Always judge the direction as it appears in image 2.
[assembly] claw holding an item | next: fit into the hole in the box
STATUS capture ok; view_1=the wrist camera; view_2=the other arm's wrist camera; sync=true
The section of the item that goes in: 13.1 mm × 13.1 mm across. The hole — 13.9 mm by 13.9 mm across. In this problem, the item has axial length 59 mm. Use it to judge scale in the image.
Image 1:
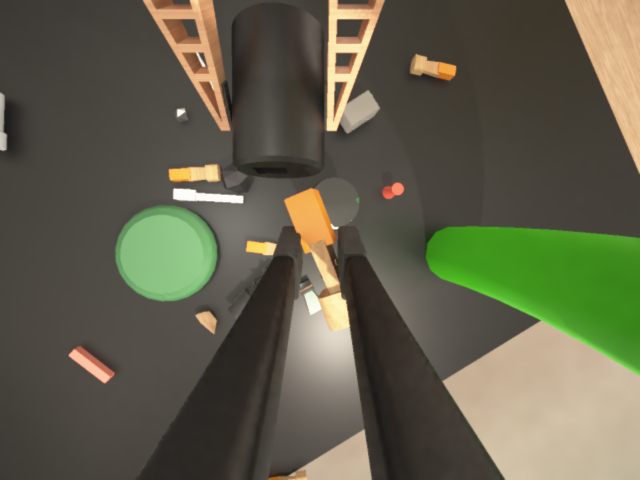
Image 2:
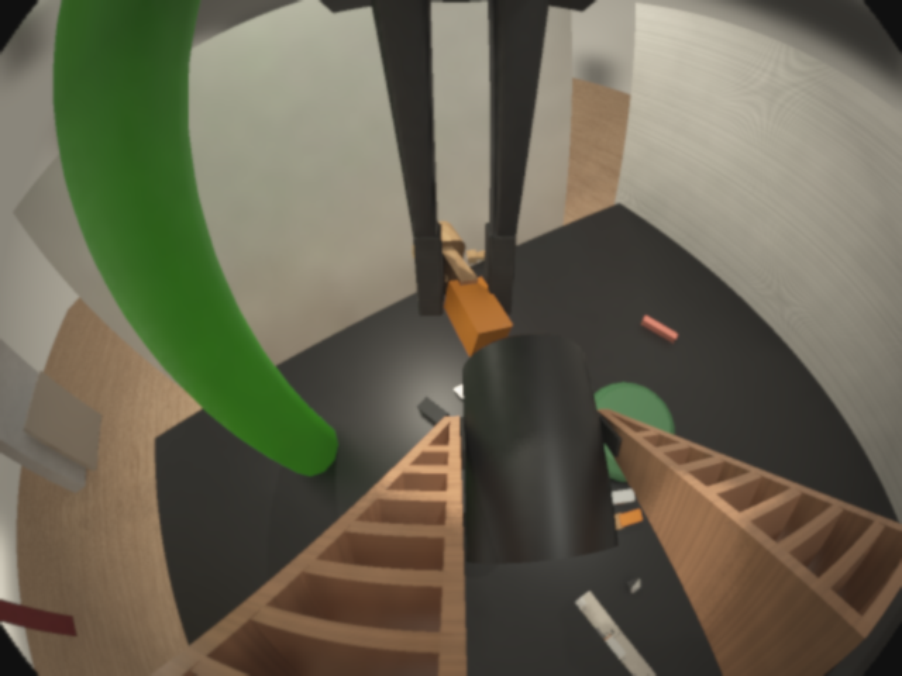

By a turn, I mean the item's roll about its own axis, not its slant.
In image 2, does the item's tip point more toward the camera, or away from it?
toward
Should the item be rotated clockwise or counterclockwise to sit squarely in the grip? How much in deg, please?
counterclockwise, 11°
